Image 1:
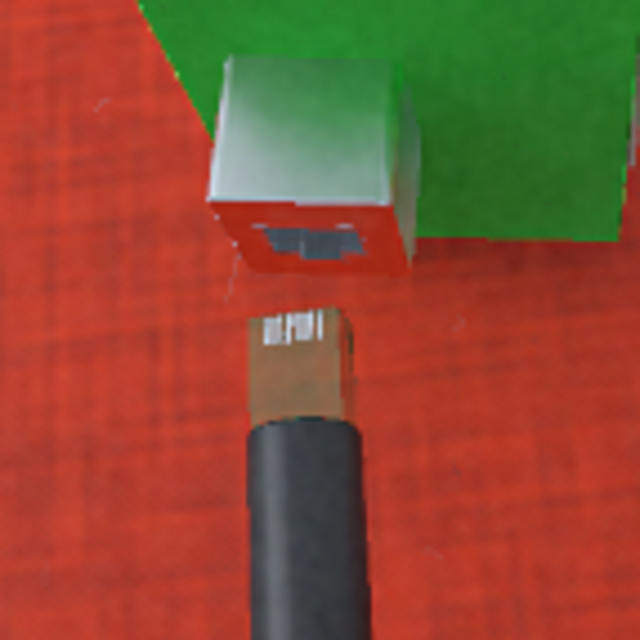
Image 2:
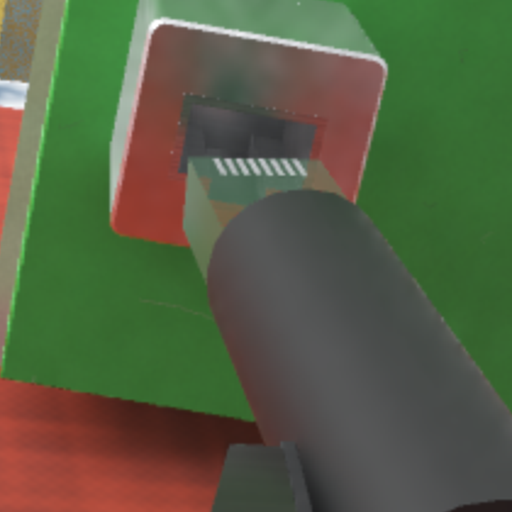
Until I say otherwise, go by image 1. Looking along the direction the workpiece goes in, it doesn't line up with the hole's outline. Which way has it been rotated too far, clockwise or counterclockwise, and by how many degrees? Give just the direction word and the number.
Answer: counterclockwise 7
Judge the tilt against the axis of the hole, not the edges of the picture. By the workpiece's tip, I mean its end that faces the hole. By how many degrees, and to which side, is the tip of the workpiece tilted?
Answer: 7° to the left
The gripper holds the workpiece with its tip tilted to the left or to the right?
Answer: The tip is tilted to the left.
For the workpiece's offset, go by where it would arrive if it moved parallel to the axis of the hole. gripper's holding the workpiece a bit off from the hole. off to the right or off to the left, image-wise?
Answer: to the left
